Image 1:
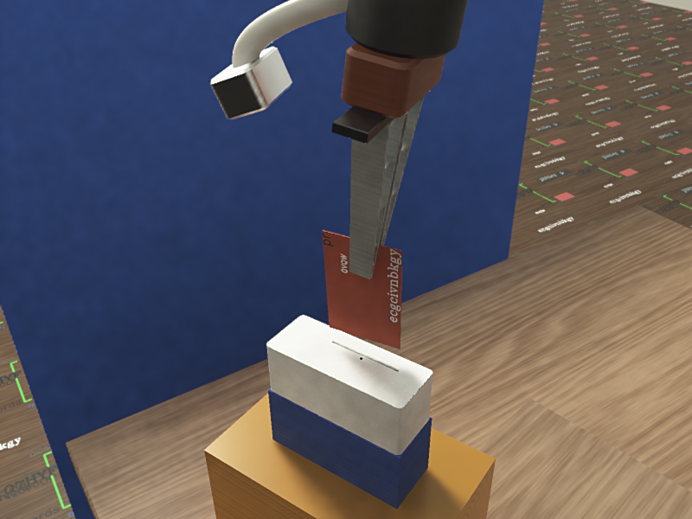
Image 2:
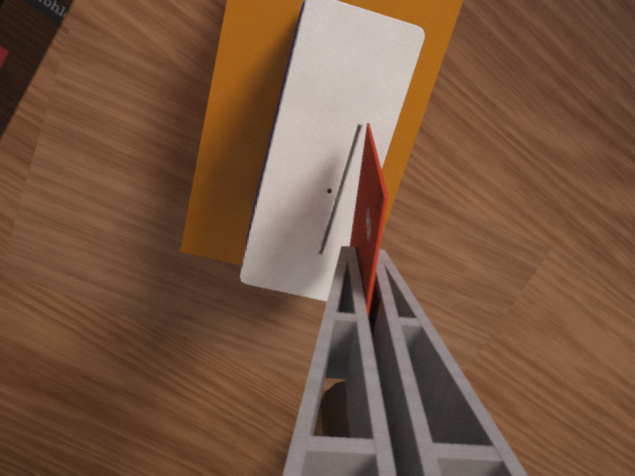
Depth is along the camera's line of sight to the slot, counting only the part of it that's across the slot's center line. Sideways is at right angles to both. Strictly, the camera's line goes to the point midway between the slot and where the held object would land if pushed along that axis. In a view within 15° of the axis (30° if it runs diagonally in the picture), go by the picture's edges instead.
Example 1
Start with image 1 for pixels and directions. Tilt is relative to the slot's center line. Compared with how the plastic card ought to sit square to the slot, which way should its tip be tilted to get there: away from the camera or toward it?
Toward it

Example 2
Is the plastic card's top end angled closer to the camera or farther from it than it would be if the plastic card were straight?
It's angled closer to the camera.

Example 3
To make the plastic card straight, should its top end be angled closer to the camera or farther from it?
It should be angled farther from the camera.

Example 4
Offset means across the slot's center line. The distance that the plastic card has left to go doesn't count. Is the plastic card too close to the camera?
No.

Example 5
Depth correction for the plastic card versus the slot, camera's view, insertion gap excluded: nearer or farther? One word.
nearer

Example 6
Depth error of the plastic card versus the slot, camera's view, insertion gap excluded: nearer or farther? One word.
farther

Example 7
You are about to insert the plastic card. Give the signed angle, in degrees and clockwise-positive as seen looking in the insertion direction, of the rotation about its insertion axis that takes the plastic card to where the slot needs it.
+9.5°

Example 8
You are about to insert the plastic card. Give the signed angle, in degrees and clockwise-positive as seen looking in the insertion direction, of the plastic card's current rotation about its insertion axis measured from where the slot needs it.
-9.5°

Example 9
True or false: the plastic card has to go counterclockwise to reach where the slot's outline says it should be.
False.
